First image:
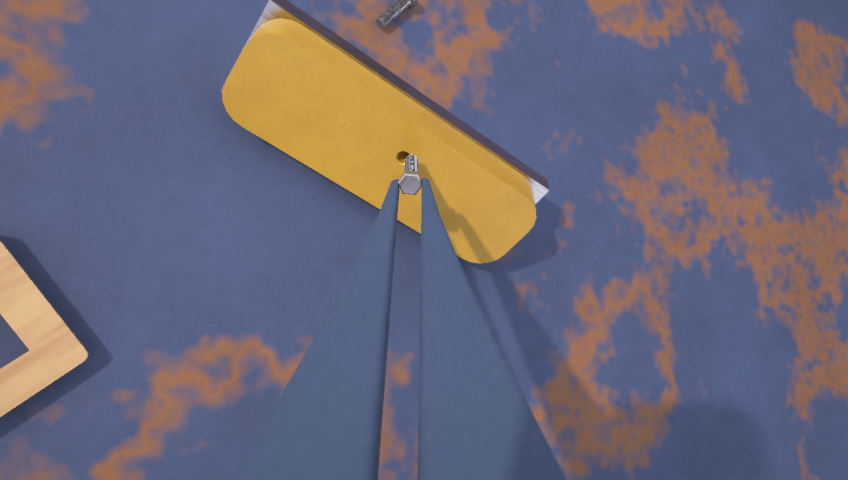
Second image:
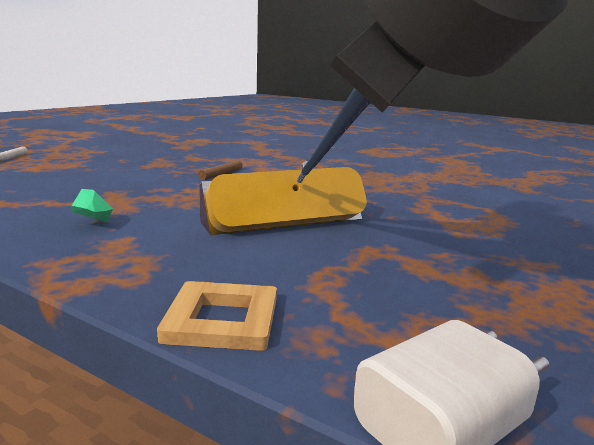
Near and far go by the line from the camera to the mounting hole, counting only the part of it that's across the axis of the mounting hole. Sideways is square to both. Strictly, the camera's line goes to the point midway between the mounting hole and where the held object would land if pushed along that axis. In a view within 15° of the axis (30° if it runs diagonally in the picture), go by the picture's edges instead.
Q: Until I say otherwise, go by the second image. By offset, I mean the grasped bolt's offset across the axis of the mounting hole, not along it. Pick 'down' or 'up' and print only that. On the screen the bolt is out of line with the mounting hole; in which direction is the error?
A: up

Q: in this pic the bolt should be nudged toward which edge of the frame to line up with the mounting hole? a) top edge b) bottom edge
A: b

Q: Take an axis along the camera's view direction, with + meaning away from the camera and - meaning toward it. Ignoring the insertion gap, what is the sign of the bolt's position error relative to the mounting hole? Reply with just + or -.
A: +

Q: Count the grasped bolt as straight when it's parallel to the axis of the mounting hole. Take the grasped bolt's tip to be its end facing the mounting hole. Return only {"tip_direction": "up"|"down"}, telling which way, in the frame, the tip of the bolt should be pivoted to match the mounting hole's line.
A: {"tip_direction": "up"}

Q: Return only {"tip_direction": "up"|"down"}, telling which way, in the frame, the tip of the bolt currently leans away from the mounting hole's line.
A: {"tip_direction": "down"}
